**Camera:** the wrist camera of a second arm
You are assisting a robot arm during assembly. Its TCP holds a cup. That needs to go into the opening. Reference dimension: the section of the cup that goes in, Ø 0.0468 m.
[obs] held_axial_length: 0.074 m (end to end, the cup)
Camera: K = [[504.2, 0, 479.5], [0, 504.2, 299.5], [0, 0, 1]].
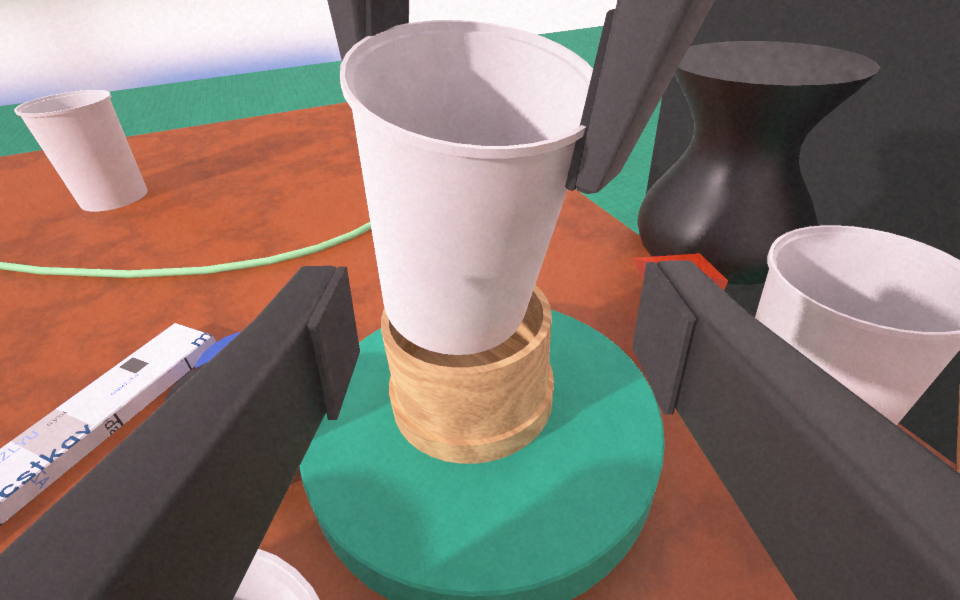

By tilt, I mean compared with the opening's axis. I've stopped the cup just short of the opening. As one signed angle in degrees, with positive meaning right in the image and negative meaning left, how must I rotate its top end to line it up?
-7°
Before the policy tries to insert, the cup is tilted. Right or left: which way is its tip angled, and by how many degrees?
Left, 7 degrees
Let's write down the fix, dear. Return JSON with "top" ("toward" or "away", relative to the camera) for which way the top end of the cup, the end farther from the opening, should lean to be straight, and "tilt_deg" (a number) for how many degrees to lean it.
{"top": "away", "tilt_deg": 13}
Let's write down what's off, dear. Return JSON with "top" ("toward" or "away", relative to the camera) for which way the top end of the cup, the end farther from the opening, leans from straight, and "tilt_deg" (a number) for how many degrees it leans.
{"top": "toward", "tilt_deg": 13}
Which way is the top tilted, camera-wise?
Toward the camera.
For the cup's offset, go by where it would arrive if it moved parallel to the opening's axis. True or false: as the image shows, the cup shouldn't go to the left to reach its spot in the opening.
True
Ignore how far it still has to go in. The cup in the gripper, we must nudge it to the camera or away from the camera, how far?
To the camera, 2 mm.
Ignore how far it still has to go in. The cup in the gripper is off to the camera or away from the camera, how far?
Away from the camera, 2 mm.
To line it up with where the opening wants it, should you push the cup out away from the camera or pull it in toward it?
Pull in
